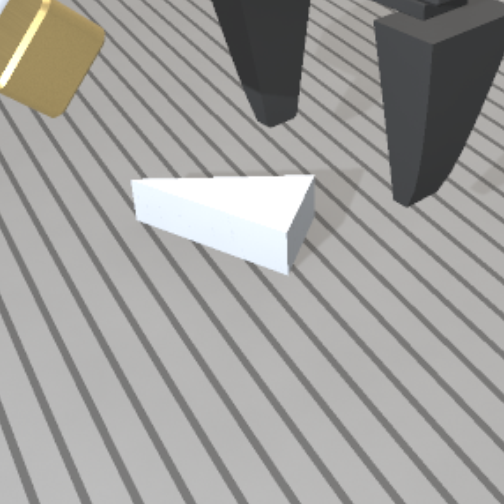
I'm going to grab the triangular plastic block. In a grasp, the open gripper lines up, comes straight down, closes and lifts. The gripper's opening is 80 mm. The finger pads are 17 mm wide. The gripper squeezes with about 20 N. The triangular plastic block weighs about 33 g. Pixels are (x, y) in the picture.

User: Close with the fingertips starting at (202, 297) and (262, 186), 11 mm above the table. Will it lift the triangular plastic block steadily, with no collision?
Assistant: Yes
